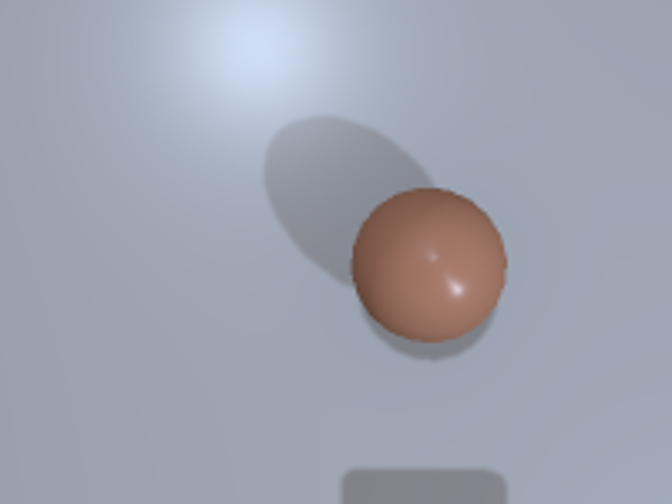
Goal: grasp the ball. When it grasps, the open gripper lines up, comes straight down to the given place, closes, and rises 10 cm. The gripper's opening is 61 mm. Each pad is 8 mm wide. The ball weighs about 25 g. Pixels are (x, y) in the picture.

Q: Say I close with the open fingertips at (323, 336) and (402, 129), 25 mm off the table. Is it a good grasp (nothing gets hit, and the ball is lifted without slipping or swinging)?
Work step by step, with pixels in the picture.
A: Way in: clear.
The fingers overlap it by 10 mm from their tips.
They meet a corner or a slope.
That's too steep for friction to hold.
Answer: No
